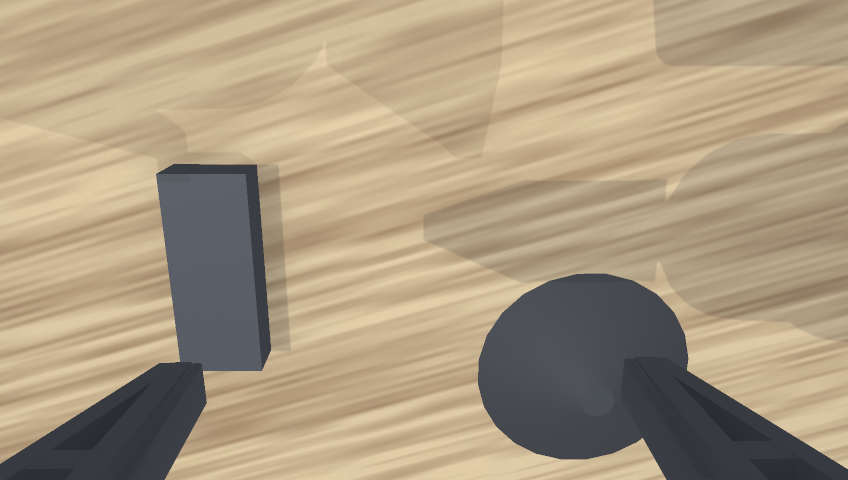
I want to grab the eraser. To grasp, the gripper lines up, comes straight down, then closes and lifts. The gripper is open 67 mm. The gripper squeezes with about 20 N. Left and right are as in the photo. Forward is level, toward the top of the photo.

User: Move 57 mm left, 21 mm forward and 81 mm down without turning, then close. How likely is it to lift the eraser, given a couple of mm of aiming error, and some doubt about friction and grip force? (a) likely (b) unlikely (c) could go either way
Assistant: c

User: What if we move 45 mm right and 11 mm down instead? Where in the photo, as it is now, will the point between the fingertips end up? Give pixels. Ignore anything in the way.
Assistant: (664, 344)
